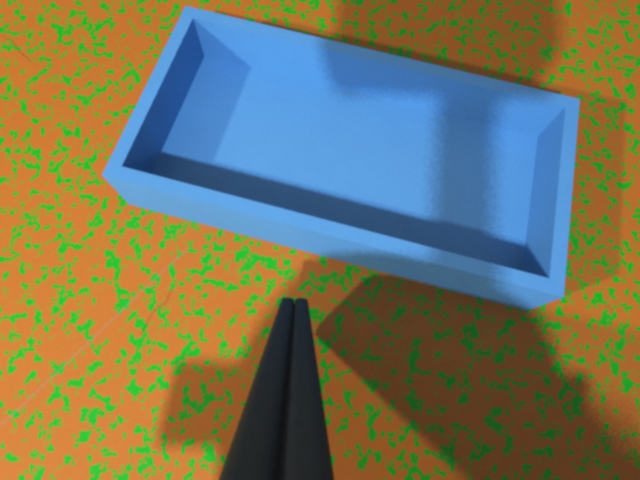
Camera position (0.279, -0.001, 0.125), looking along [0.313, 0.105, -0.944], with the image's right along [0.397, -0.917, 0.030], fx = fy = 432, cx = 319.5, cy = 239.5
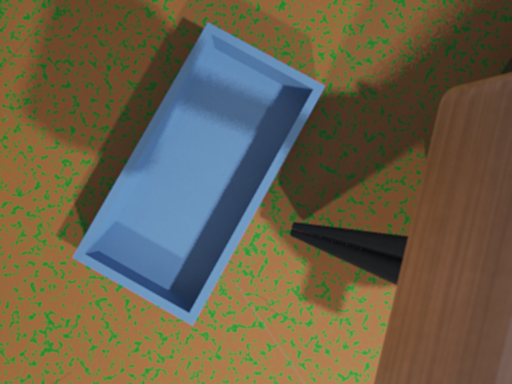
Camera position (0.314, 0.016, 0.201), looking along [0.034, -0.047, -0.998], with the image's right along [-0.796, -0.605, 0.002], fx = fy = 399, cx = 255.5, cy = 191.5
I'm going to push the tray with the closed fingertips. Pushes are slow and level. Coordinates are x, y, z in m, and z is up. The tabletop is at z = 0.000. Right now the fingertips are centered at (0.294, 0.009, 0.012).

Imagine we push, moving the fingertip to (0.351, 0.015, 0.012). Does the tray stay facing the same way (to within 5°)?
Yes.
